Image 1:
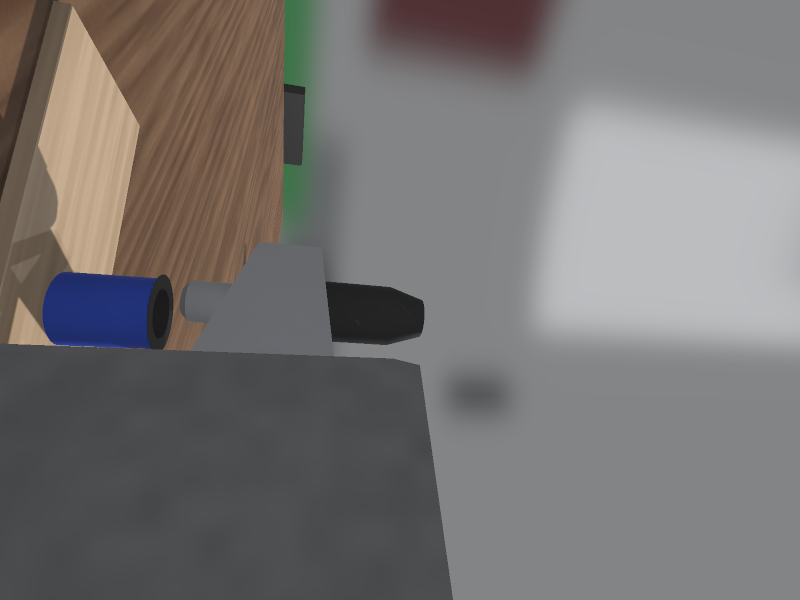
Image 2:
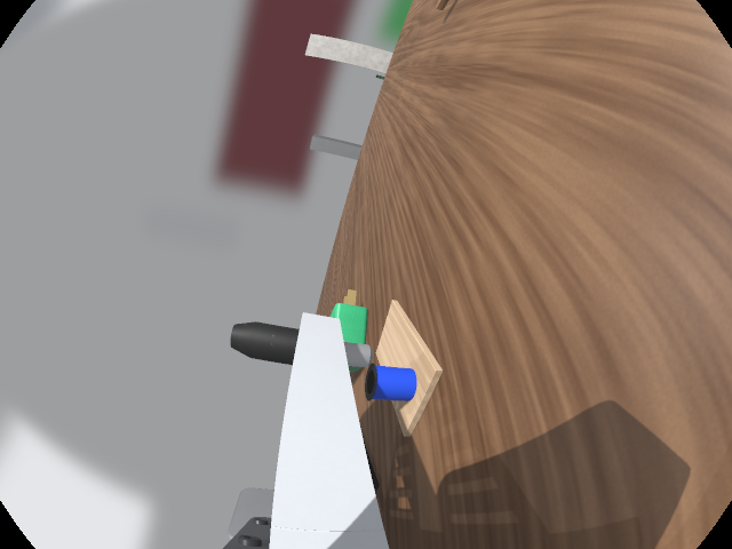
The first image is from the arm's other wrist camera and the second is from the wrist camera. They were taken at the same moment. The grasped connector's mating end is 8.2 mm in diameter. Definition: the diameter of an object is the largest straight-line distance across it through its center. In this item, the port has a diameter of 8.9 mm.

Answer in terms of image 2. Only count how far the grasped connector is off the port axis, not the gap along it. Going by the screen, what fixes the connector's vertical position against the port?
Bring it lower
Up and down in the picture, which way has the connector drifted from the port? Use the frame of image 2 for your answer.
Up
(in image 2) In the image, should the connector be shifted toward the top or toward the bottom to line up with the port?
Toward the bottom
